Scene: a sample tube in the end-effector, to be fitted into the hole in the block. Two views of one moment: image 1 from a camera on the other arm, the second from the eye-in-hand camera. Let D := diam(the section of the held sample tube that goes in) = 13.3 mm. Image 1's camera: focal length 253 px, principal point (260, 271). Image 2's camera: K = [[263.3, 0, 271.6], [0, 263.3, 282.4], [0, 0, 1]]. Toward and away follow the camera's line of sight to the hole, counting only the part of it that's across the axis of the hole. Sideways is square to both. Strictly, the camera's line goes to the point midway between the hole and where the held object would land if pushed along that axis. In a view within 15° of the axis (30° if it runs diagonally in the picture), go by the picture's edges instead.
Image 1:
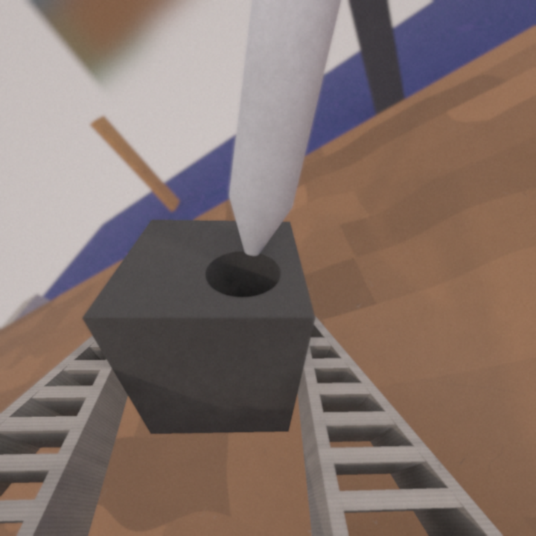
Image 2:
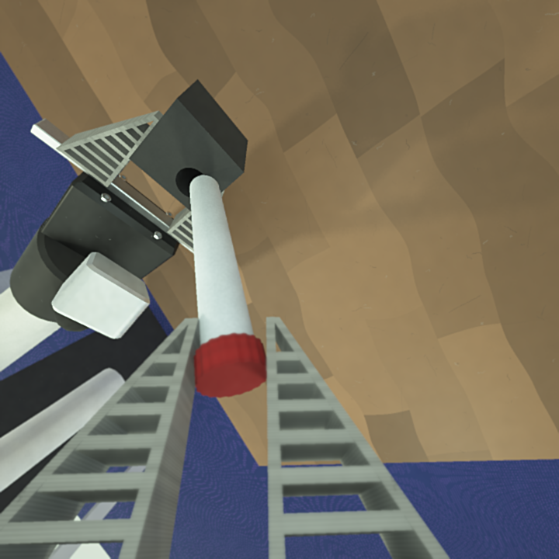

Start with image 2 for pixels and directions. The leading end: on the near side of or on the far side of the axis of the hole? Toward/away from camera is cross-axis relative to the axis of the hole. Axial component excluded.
near side
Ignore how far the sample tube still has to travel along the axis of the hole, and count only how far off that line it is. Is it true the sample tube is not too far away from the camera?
Yes
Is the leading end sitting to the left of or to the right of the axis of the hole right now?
right
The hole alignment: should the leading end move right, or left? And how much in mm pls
3.9 mm left
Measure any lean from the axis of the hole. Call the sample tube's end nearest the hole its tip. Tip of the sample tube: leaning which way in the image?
Left
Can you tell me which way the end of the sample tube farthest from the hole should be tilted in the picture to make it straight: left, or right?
Left
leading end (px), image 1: (251, 252)
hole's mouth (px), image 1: (243, 271)
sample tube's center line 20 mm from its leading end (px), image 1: (268, 159)
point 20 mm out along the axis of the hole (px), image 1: (241, 174)
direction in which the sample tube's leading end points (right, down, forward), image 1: [-0.18, 0.87, 0.46]
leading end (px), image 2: (203, 178)
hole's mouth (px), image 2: (191, 183)
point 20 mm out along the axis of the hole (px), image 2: (183, 203)
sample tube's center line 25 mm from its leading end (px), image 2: (207, 203)
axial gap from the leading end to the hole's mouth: 0.5 mm
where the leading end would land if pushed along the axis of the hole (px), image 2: (203, 177)
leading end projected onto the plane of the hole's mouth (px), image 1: (251, 254)
